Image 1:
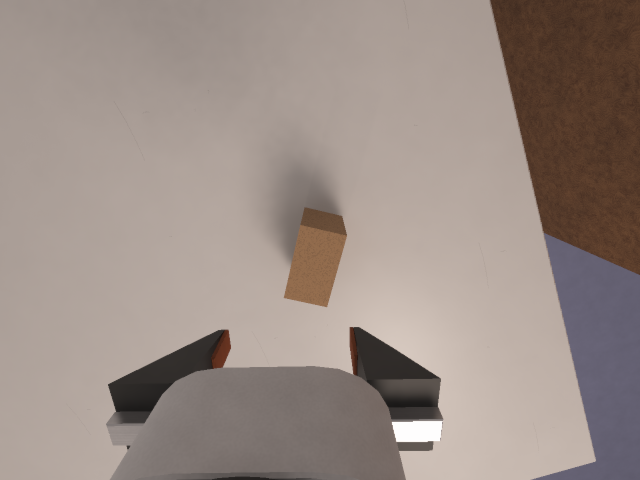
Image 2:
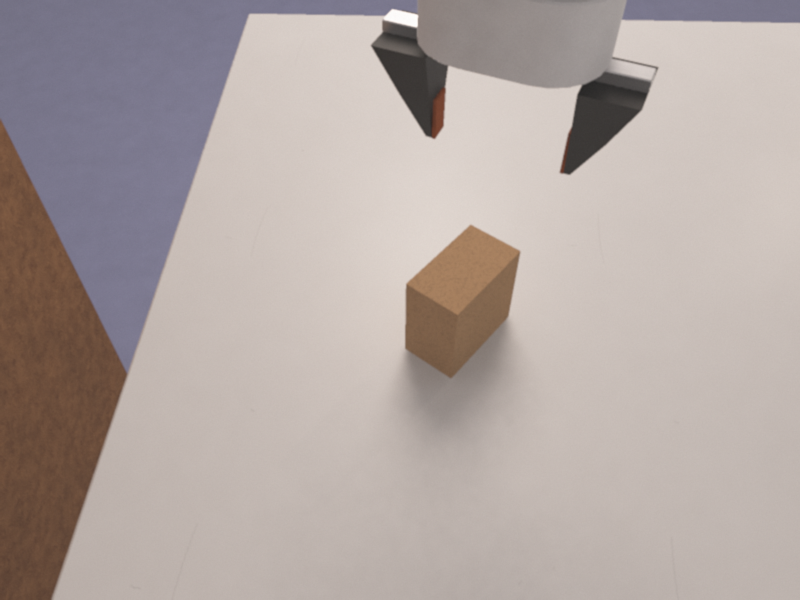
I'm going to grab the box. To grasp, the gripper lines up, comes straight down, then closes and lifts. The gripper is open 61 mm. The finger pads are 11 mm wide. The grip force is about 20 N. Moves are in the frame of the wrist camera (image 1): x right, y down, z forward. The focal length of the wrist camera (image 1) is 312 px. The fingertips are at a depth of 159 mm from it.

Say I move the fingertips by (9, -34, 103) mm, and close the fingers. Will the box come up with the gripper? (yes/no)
yes
